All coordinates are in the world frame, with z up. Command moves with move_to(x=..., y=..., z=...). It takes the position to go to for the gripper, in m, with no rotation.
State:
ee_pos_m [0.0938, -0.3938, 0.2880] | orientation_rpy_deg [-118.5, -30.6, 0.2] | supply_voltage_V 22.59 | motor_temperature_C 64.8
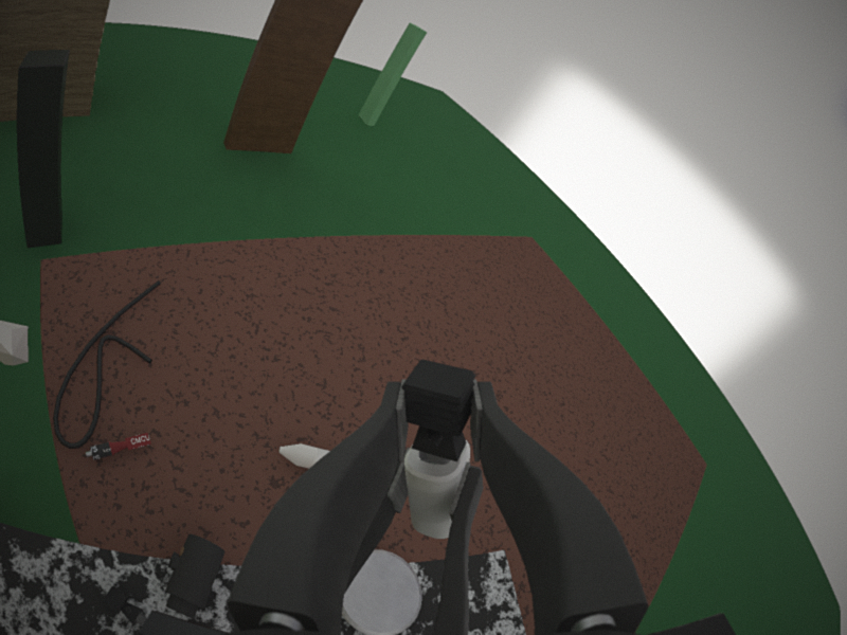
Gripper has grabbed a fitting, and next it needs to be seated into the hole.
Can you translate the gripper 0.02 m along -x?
move_to(x=0.0738, y=-0.3938, z=0.2880)
